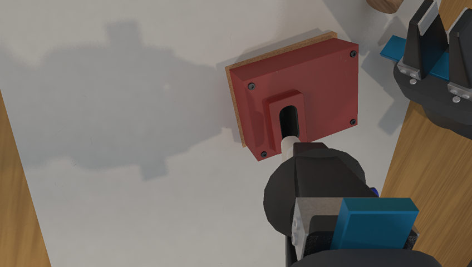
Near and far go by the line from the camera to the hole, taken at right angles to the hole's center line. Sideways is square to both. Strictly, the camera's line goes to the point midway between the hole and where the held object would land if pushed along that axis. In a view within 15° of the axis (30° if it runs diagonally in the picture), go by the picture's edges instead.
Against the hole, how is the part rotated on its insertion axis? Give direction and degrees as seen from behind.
Clockwise 5.0°
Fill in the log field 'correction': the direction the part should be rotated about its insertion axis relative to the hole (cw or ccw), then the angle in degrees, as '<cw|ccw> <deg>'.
ccw 5.0
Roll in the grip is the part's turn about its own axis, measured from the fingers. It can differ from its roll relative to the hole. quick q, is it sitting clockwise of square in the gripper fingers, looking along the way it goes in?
no
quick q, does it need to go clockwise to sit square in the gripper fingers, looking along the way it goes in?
yes
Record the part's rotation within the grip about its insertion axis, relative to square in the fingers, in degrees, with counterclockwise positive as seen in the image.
+6.8°
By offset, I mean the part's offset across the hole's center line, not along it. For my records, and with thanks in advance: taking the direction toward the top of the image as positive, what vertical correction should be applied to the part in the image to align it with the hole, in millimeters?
+14.7 mm
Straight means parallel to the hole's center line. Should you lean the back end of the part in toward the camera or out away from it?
away
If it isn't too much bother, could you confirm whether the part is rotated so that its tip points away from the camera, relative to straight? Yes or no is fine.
Yes
